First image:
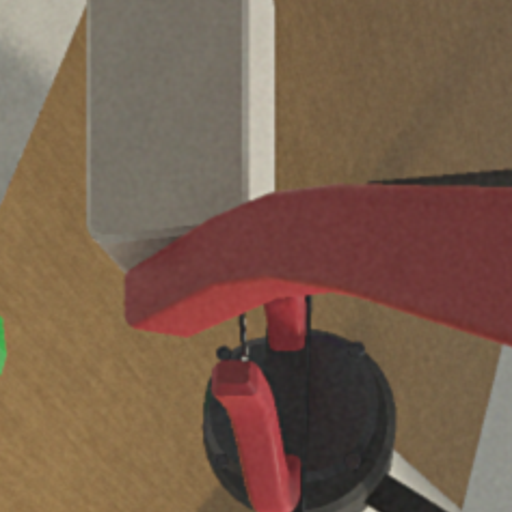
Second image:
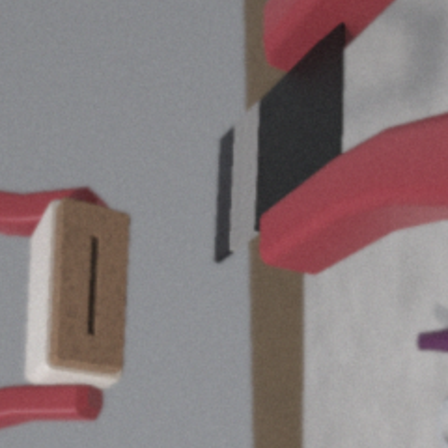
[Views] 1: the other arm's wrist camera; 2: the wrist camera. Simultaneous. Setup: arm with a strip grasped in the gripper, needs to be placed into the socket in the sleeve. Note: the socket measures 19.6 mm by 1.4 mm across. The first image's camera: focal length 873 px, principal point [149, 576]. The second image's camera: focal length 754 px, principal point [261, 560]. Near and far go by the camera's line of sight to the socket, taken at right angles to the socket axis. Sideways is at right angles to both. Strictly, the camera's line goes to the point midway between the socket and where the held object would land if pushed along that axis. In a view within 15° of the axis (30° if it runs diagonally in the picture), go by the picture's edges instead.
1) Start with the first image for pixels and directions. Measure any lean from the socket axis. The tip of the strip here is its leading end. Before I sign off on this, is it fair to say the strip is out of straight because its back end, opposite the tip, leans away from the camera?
Yes

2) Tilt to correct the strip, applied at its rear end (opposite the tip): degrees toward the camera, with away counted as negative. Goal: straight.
10°

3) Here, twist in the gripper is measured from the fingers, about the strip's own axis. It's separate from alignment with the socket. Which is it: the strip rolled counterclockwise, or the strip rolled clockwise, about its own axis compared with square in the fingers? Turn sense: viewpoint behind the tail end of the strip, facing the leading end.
clockwise

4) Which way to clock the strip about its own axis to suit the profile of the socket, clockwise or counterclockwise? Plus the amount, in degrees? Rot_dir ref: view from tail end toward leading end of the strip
4° counterclockwise

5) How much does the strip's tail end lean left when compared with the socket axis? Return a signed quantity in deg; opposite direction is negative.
4
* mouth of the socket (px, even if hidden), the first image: [213, 168]
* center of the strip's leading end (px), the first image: [239, 301]
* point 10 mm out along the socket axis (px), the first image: [228, 201]
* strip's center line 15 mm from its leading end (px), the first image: [242, 315]
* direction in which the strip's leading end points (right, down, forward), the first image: [-0.14, 0.12, -0.98]
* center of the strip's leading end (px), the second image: [219, 201]
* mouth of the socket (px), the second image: [93, 284]
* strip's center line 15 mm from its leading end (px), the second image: [281, 145]
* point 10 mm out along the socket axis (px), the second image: [107, 268]
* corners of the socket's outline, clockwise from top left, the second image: [92, 234], [99, 236], [95, 334], [88, 333]
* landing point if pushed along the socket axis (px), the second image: [119, 297]
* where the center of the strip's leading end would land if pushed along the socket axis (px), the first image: [172, 184]
